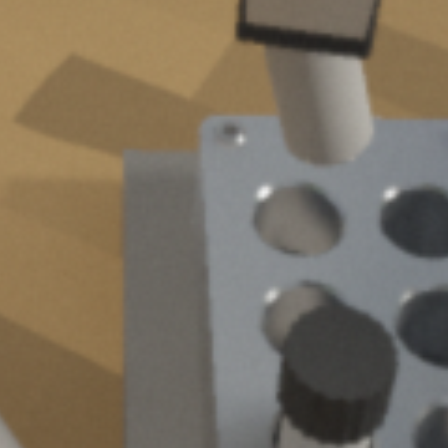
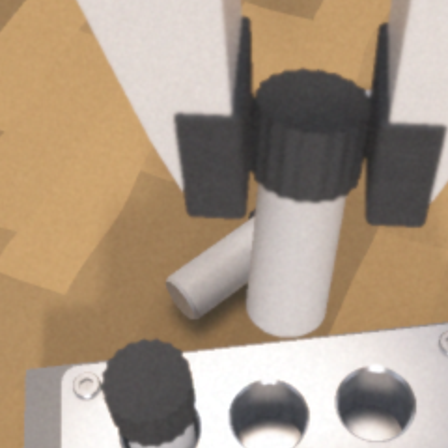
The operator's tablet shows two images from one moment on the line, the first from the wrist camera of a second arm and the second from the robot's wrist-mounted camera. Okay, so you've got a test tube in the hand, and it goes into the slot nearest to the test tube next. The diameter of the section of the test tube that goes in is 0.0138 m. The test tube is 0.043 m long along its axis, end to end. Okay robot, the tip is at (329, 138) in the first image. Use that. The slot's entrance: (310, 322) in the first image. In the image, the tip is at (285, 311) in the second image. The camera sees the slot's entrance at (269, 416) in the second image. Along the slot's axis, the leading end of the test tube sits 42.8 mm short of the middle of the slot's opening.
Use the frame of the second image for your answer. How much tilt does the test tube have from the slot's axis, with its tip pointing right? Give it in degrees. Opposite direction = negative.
-5
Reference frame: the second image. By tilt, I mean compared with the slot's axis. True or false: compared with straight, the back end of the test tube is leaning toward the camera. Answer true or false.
false
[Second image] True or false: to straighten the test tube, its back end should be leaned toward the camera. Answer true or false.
true
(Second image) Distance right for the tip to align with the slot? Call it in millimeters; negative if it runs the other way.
-3.2
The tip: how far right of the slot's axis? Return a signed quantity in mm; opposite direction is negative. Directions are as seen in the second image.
3.2
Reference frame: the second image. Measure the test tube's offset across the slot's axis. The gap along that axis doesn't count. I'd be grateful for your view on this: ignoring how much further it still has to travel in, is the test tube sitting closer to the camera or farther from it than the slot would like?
farther
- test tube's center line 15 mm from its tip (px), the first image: (313, 64)
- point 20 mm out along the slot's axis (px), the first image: (323, 248)
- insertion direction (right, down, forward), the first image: [0.00, 0.76, 0.65]
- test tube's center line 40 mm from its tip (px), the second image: (311, 120)
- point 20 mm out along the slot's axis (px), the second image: (268, 375)
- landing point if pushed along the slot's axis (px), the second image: (283, 409)
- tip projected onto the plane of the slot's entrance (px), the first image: (301, 306)
